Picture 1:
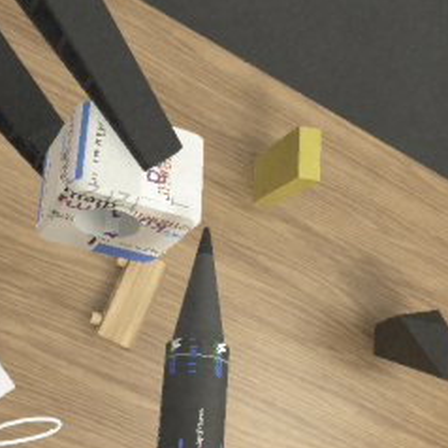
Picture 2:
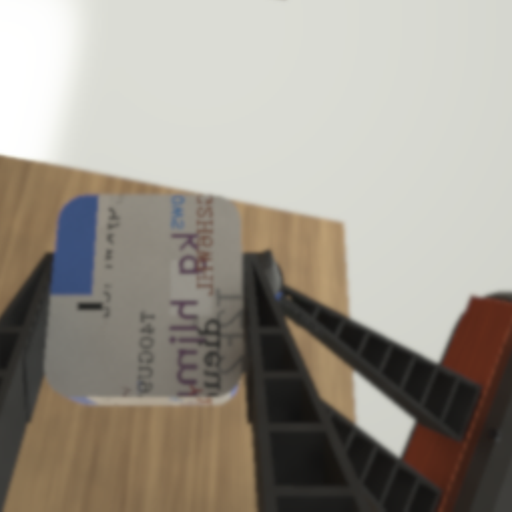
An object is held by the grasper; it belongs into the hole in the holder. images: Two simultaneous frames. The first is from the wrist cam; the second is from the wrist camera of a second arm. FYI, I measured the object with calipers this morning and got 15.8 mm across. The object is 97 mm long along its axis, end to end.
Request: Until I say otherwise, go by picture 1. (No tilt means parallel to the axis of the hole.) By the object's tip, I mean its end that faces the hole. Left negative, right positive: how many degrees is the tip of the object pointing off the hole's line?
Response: 2°
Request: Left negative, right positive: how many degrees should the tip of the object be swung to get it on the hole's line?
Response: -2°
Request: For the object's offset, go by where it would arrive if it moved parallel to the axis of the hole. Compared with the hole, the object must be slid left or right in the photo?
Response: Left
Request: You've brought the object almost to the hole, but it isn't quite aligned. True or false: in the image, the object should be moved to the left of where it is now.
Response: True
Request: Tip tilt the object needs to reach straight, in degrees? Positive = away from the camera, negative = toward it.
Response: +2°
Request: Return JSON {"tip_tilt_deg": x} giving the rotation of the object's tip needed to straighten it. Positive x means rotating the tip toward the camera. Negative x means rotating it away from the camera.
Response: {"tip_tilt_deg": -2}
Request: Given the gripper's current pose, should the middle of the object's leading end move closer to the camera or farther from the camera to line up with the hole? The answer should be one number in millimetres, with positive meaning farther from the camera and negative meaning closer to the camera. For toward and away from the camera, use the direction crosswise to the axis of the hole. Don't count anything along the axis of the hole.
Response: +16.0
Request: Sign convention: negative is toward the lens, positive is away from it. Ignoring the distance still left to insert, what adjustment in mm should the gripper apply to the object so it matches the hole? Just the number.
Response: 16.0
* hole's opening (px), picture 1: (107, 223)
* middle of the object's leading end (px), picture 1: (206, 228)
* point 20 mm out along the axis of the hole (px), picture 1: (100, 289)
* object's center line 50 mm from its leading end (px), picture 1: (192, 419)
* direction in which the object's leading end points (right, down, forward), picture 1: [0.06, -0.94, 0.35]
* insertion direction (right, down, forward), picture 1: [0.02, -0.93, 0.38]
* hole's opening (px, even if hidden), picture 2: (164, 328)
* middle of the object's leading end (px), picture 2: (269, 252)
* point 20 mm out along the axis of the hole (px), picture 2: (168, 339)
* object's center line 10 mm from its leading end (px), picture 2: (264, 261)
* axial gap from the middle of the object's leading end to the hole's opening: 7.0 mm
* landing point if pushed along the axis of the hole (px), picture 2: (270, 245)
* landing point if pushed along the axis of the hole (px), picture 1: (207, 204)
